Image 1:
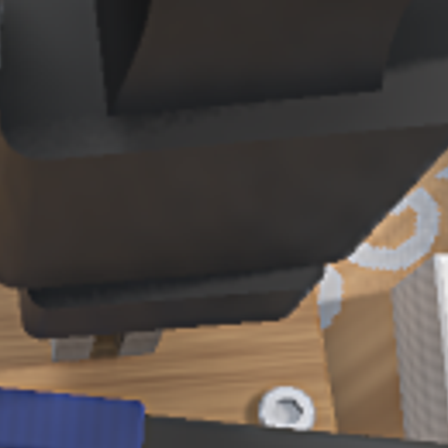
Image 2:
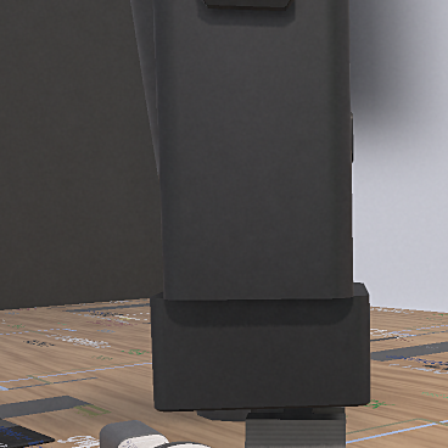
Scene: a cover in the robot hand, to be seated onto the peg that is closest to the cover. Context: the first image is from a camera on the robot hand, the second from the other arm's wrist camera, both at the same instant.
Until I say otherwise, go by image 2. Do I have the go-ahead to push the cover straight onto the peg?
Not yet. Swing the cover's back end 2° right, pivoting on its leading end. Shift the cover 3.3 mm right. Then slide it straight on.
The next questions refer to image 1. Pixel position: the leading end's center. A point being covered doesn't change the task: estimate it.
(144, 203)
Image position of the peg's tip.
(138, 176)
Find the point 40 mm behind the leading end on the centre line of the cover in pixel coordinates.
(214, 26)
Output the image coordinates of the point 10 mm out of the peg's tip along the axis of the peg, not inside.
(151, 136)
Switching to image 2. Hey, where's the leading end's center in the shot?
(270, 390)
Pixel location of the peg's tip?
(297, 410)
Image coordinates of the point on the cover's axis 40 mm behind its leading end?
(261, 44)
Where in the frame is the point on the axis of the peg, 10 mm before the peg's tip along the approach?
(299, 327)
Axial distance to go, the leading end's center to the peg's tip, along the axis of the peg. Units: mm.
2.3 mm
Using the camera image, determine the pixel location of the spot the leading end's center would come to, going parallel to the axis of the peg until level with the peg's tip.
(269, 409)
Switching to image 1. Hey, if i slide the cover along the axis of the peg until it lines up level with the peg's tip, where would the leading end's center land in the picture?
(141, 211)
